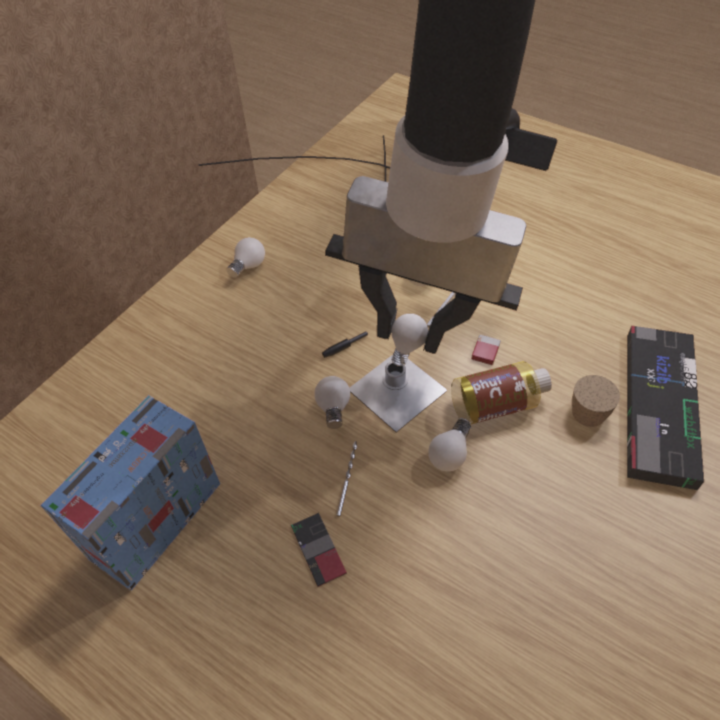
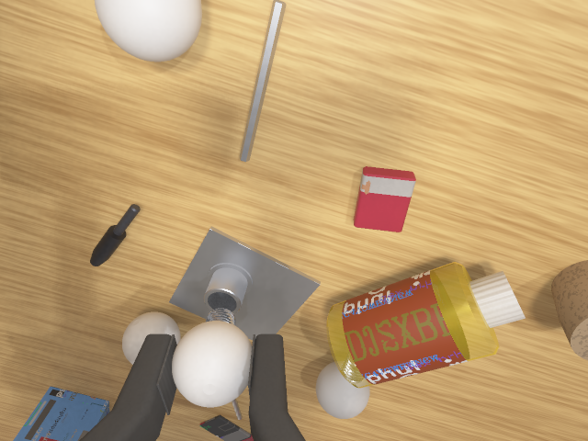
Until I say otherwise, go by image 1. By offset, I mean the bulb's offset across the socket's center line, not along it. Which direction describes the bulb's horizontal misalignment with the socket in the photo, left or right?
Right
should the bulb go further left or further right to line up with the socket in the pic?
further left
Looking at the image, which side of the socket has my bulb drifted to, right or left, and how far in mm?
Right, 2.2 mm
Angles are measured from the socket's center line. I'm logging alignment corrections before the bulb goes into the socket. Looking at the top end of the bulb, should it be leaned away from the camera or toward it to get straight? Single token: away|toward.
toward
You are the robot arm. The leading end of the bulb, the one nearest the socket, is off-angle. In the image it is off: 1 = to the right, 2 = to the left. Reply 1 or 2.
2
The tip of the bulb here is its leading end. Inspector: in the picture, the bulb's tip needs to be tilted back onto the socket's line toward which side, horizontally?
Right
